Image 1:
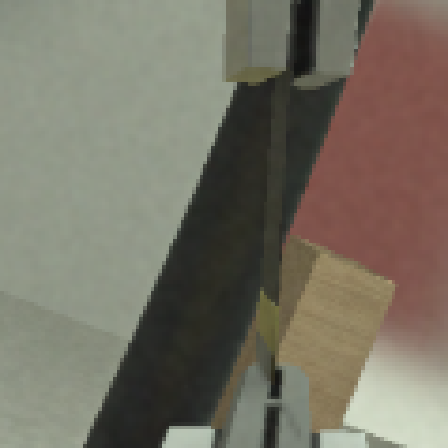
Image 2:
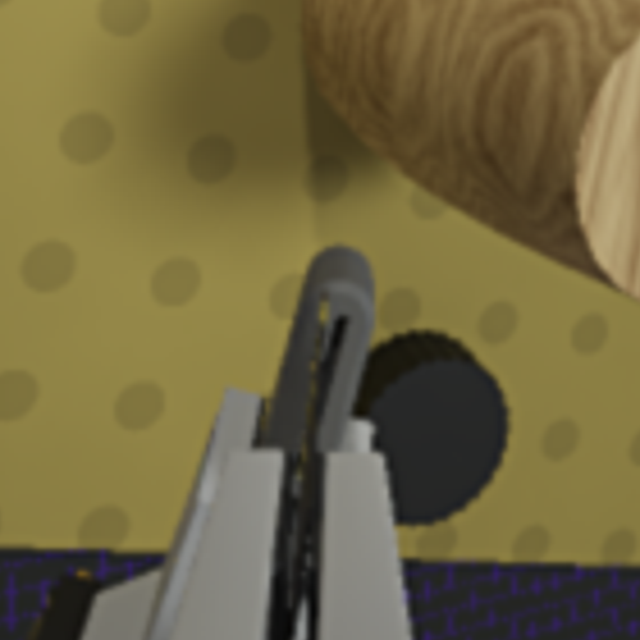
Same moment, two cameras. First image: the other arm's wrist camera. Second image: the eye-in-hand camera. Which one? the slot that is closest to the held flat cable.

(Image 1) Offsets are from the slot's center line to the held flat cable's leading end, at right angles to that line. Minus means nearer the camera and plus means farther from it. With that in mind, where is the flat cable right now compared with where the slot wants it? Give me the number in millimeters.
+3.9 mm
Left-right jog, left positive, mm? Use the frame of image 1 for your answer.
-1.7 mm
